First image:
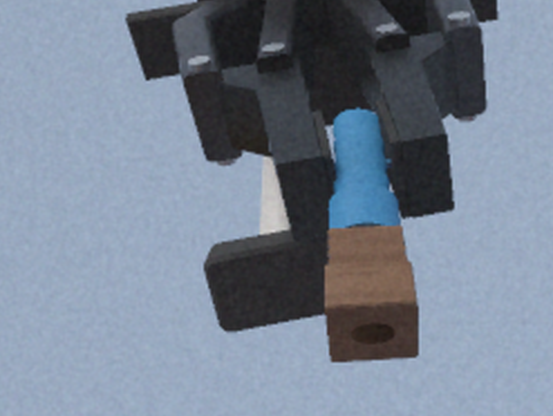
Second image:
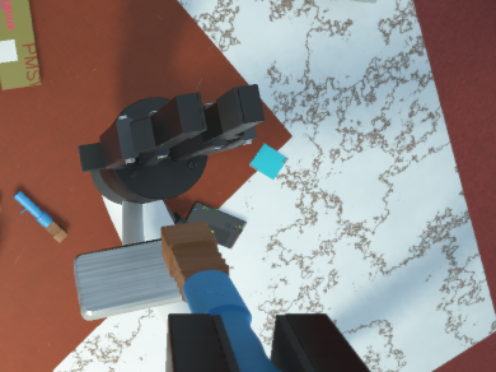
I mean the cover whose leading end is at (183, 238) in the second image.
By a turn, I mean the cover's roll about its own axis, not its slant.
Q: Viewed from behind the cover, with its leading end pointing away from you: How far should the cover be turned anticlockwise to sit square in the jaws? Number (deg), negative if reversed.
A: -6

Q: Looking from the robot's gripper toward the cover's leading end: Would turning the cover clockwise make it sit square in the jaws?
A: Yes

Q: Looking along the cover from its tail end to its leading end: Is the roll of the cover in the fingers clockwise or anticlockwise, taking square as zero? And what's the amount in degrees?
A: Anticlockwise, 6°

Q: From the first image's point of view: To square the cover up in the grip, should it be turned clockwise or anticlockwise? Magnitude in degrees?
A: Anticlockwise, 6°
